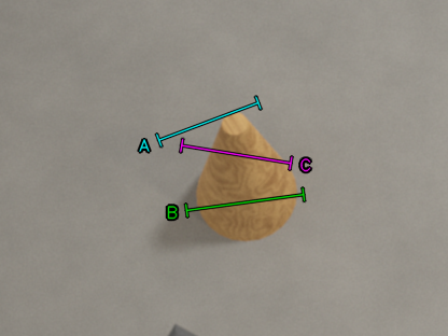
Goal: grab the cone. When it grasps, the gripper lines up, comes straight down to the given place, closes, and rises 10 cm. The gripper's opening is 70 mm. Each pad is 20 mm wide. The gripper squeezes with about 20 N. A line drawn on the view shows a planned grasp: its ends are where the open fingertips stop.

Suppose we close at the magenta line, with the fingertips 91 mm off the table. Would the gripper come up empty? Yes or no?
No
